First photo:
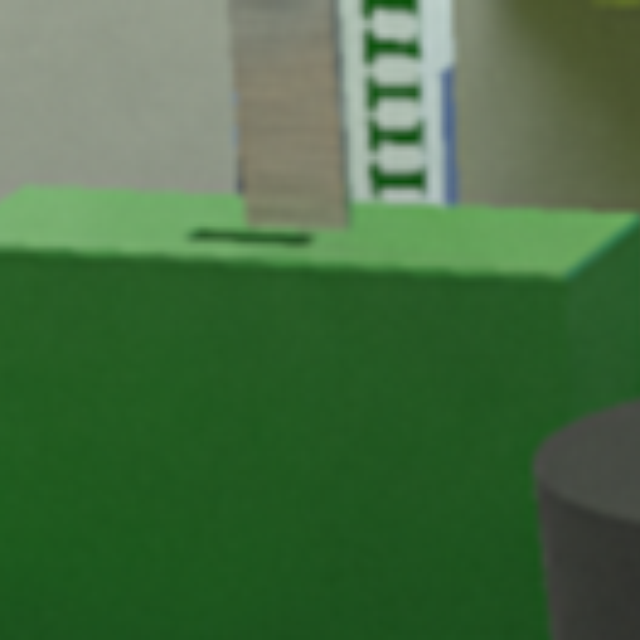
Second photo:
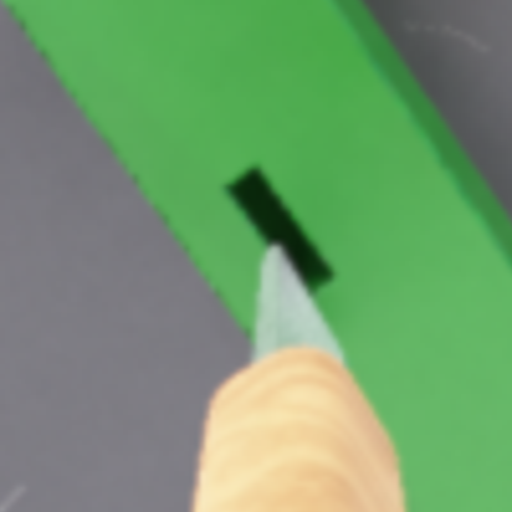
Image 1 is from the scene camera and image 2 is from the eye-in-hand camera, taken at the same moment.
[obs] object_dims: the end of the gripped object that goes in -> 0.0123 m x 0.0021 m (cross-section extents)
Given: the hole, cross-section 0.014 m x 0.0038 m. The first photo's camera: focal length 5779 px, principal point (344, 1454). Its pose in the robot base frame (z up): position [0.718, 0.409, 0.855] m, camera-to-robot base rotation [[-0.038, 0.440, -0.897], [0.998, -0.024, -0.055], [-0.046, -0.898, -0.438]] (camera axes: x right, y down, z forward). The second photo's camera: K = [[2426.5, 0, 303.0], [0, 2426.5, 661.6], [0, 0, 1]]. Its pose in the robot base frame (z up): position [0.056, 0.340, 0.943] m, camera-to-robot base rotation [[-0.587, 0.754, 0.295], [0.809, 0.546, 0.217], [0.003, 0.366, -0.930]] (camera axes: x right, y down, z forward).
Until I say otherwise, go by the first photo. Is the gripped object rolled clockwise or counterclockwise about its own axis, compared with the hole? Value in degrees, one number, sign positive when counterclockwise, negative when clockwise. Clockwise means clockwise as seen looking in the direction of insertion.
-4
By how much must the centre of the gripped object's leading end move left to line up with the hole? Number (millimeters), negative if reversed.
5
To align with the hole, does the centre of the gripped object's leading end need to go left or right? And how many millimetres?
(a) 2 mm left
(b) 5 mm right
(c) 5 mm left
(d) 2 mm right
c
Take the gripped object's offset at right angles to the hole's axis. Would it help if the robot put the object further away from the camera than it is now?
Yes
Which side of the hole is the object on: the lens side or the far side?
the lens side
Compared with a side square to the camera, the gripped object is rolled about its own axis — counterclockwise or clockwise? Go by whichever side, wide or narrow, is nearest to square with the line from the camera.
clockwise
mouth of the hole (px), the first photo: (251, 236)
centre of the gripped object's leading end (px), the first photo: (298, 228)
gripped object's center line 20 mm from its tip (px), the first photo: (286, 41)
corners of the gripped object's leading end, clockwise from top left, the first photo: (246, 227), (250, 224), (351, 229), (347, 231)
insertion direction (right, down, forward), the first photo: [0.05, 0.90, 0.44]
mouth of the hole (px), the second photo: (281, 233)
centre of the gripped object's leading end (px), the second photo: (303, 297)
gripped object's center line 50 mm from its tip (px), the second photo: (303, 418)
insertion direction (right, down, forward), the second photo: [0.00, -0.37, 0.93]
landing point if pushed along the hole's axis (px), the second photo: (303, 294)
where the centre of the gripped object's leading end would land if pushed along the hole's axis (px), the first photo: (299, 243)
